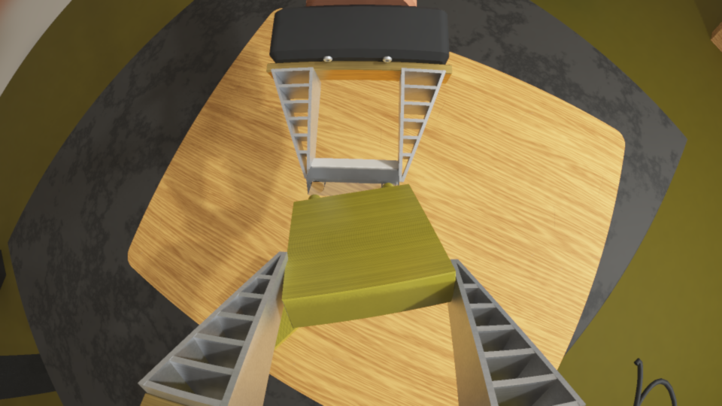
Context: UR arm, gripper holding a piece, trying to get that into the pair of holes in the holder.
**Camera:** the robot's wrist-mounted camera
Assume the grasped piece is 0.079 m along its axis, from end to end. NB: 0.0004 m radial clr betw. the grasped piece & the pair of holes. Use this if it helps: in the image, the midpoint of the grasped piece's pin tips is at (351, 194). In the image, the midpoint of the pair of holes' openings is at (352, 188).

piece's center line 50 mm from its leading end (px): (362, 251)
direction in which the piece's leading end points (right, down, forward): [-0.11, -0.48, 0.87]
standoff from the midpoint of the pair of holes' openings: 6 mm
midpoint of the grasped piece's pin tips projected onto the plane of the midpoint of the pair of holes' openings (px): (352, 188)
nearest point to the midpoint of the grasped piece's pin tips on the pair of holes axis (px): (351, 194)
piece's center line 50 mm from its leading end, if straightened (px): (340, 263)

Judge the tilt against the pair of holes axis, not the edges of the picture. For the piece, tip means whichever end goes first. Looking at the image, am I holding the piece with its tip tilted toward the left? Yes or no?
Yes

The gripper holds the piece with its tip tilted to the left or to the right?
The tip is tilted to the left.

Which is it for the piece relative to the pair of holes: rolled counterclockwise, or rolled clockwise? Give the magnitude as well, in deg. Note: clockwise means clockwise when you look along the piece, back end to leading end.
counterclockwise, 6°

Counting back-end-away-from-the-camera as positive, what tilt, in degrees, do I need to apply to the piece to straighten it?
9 degrees

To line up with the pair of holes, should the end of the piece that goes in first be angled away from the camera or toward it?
toward

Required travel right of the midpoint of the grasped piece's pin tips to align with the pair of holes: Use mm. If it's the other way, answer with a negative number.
0

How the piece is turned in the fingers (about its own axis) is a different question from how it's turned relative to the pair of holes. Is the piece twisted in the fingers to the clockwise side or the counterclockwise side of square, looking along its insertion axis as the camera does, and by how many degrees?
the counterclockwise side, 8 degrees

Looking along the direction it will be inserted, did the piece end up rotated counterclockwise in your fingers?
Yes
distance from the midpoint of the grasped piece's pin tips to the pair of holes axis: 0 mm
